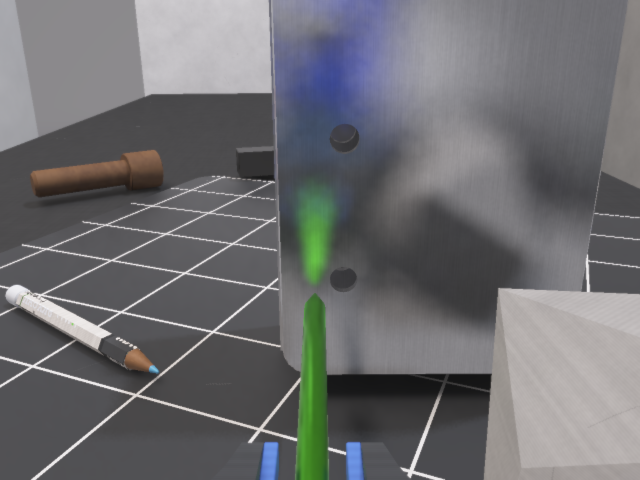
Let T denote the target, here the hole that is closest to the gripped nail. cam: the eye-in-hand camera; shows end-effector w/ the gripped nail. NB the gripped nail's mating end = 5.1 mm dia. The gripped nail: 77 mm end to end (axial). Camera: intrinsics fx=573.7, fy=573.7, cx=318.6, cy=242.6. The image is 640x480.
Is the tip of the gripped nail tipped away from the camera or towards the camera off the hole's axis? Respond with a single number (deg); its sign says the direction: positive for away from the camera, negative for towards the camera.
0
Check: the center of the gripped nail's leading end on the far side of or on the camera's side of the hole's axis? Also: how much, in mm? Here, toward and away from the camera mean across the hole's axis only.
far side, 2.5 mm
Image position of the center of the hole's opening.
(343, 279)
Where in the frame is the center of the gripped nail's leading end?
(314, 294)
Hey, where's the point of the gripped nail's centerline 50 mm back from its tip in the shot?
(313, 415)
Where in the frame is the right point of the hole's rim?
(357, 279)
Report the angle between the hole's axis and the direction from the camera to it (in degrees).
24°
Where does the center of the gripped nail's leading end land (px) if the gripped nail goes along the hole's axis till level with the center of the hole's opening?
(315, 289)
